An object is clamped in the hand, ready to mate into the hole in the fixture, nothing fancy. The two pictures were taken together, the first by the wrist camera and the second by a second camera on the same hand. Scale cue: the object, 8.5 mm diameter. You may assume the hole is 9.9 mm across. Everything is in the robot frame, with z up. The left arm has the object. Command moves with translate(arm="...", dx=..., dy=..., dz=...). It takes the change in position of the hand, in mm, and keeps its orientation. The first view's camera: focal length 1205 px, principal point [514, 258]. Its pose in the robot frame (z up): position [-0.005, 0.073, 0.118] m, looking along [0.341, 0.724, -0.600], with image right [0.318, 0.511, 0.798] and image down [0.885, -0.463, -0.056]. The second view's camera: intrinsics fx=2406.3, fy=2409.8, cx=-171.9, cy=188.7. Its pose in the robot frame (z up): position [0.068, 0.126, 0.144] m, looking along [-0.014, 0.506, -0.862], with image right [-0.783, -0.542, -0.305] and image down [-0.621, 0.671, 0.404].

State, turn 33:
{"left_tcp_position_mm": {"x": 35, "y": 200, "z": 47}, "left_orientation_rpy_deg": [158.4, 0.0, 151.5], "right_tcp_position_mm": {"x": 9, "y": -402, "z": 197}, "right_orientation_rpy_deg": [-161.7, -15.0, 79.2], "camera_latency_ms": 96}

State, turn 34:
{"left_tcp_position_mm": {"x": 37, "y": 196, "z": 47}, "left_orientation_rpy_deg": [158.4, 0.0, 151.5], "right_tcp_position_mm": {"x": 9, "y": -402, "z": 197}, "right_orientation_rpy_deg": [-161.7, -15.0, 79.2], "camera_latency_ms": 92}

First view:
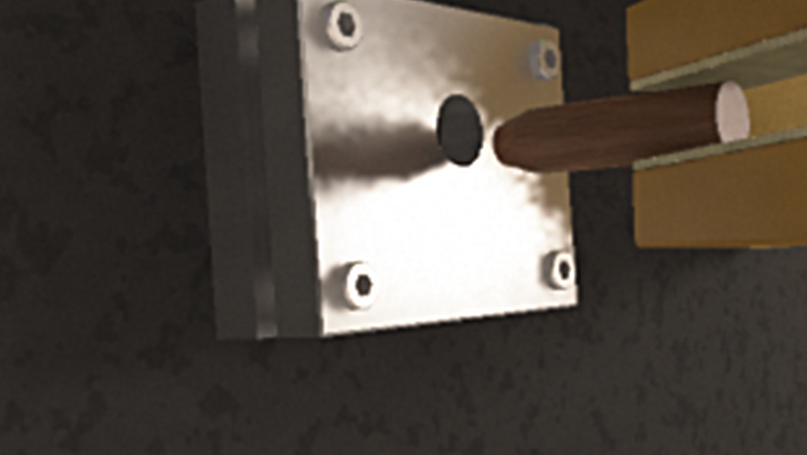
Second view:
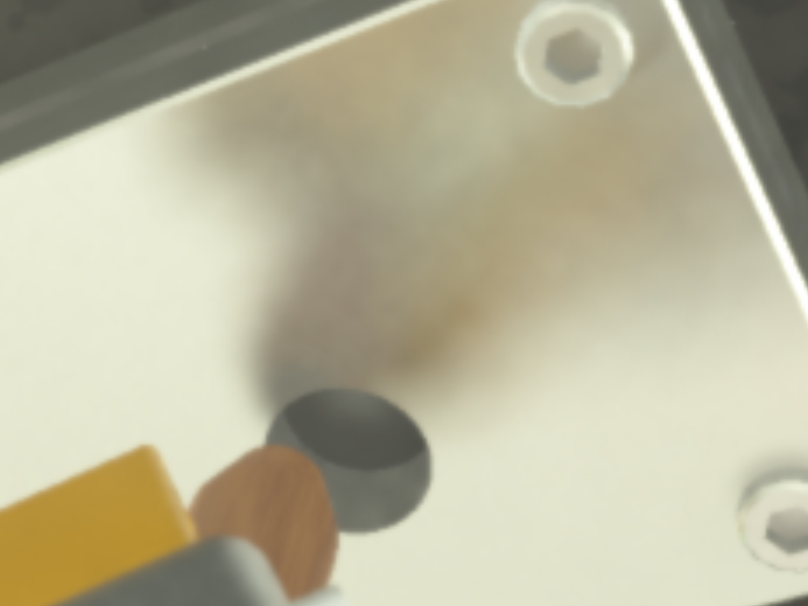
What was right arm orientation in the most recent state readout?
[-161.7, -15.0, 79.2]
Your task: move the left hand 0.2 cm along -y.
translate(arm="left", dx=0, dy=-2, dz=0)
